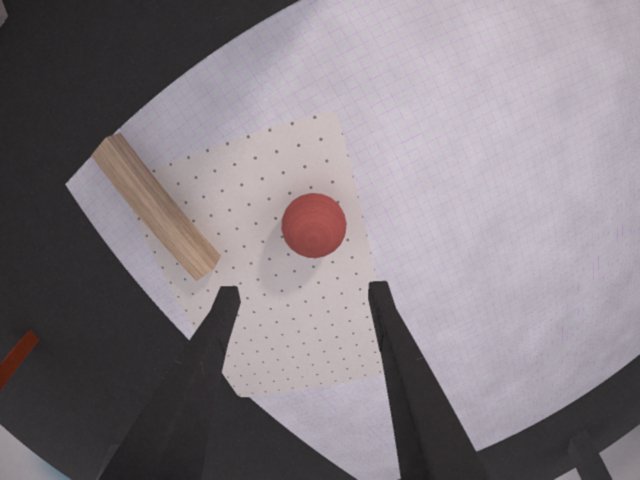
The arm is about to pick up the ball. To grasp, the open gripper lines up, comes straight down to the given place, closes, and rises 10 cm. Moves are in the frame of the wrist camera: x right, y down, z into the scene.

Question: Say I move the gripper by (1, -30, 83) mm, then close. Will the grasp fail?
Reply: Yes

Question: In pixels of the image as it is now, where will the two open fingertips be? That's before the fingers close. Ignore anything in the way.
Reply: (269, 235) and (353, 231)

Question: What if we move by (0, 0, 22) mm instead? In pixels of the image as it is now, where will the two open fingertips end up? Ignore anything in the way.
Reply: (249, 288) and (362, 284)

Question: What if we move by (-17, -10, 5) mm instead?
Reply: (210, 272) and (332, 268)

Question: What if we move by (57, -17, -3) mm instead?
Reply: (360, 260) and (480, 254)

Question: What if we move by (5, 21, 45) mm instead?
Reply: (266, 316) and (365, 313)
